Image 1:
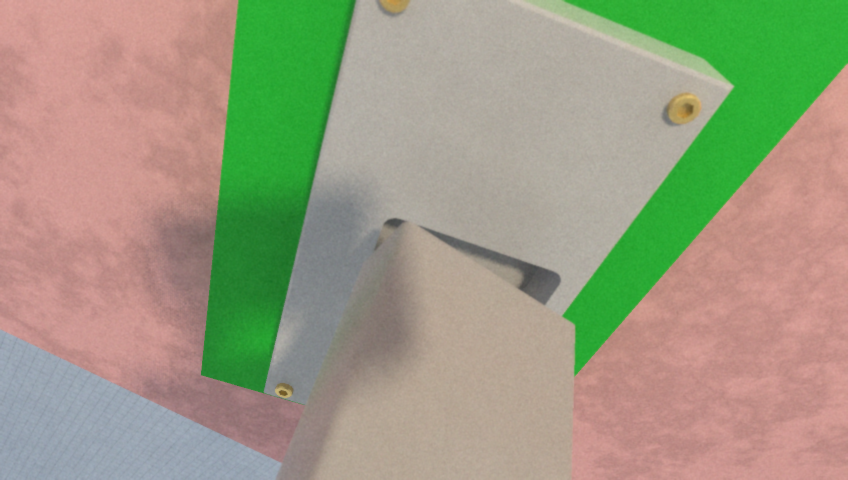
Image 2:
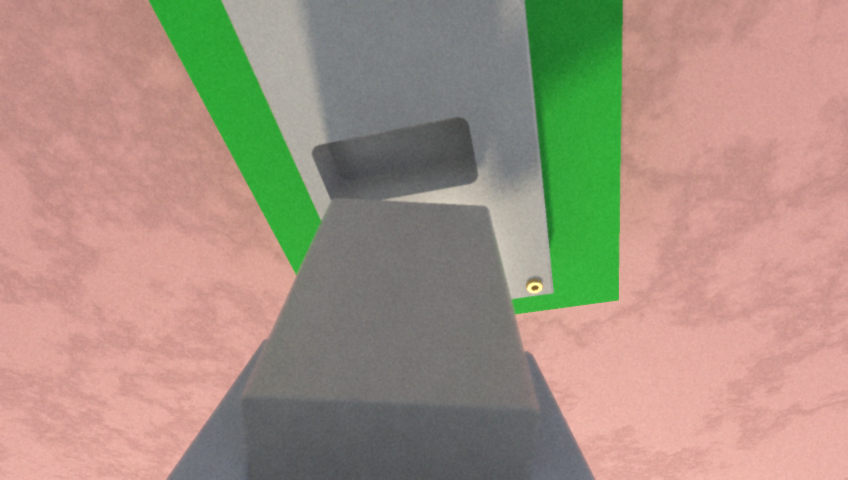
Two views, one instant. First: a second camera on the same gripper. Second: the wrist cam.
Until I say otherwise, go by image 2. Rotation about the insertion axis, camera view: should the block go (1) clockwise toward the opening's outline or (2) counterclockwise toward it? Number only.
2
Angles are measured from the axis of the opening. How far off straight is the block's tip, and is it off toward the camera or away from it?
11.9°, away from the camera
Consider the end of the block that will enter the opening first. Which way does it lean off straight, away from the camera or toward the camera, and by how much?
Away from the camera, 11.9°
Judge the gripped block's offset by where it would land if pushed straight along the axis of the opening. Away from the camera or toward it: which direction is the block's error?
Away from the camera.
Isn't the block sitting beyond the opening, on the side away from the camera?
Yes
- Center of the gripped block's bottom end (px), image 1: x=468, y=295
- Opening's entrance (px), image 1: x=461, y=277
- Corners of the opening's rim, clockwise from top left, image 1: x=386, y=214, x=566, y=275, x=525, y=332, x=363, y=279
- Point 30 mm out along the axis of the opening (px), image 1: x=453, y=395
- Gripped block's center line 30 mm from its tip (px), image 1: x=433, y=466
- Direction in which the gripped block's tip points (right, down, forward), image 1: [0.22, -0.71, 0.67]
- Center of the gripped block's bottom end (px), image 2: x=408, y=233
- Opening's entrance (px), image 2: x=395, y=165
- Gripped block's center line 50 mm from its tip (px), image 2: x=394, y=385
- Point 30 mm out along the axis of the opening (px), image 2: x=385, y=241
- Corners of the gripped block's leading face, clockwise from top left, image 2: x=329, y=197, x=489, y=205, x=482, y=267, x=332, y=259
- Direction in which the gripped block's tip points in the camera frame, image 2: [0.01, -0.46, 0.89]
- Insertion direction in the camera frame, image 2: [0.03, -0.63, 0.77]
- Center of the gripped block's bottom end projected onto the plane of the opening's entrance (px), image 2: x=411, y=195
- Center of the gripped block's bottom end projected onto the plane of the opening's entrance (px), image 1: x=471, y=242
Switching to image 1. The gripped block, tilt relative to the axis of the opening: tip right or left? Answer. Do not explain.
Right
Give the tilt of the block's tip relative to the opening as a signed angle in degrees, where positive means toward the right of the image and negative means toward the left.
+7.0°
